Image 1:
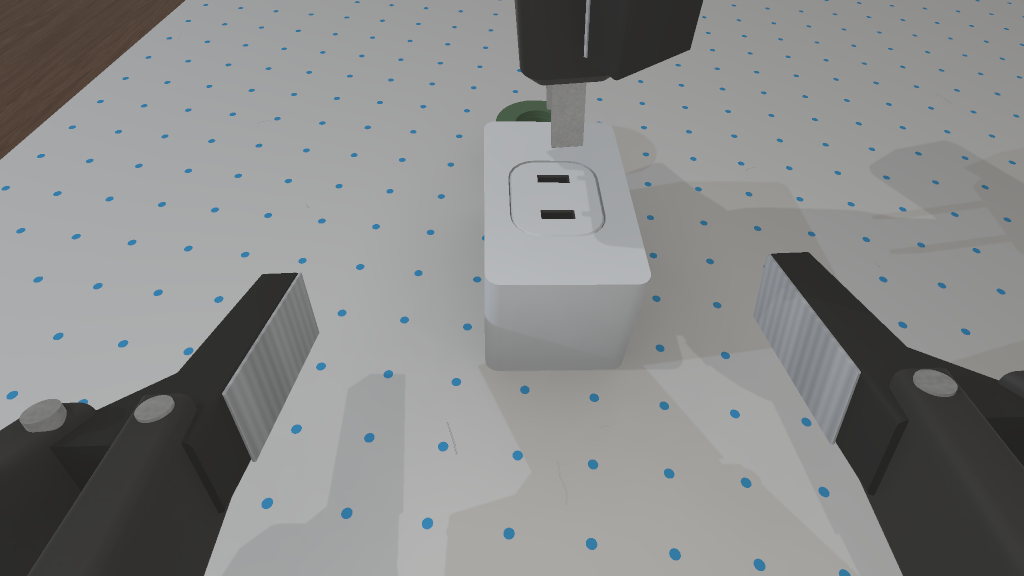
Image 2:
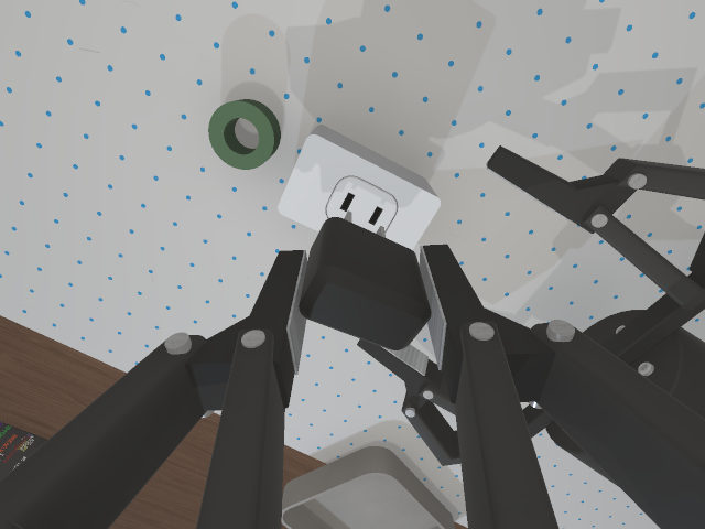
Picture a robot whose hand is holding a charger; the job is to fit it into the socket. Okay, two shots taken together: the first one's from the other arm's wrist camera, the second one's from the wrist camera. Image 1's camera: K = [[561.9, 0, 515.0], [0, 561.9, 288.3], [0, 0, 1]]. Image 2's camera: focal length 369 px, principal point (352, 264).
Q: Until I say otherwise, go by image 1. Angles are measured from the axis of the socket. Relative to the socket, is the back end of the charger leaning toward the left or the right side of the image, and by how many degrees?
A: Toward the left side, 5 degrees
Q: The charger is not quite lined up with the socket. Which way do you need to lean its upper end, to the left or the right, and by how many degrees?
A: To the right, 5°
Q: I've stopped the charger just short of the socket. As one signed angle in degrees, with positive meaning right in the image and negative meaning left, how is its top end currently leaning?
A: -5°
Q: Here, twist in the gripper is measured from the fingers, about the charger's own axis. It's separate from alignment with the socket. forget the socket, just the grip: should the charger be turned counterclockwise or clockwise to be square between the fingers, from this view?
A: counterclockwise
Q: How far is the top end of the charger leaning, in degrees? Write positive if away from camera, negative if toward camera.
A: -4°
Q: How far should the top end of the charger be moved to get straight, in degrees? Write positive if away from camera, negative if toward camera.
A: +4°
